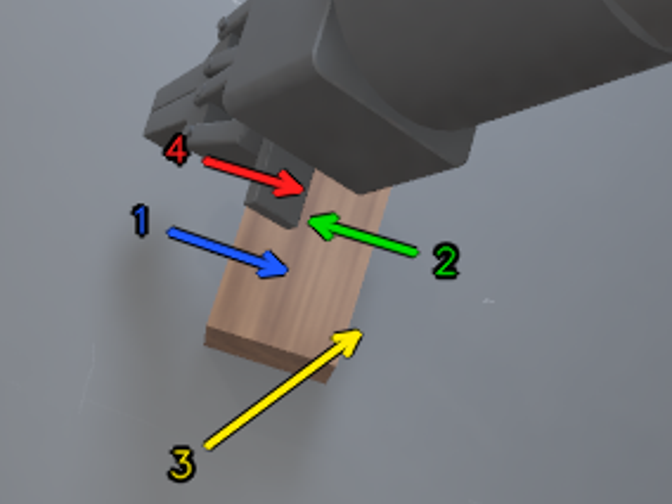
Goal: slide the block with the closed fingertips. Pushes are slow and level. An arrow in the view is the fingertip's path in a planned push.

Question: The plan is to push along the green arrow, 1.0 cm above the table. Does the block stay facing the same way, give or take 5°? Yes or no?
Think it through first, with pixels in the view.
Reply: The push goes from [414, 252] to [313, 221].
In the view, it goes mostly left.
The center of mass is at [296, 265].
The push's line passes above the center of mass.
Pushing left, above the center of mass, turns it counterclockwise.
Answer: No
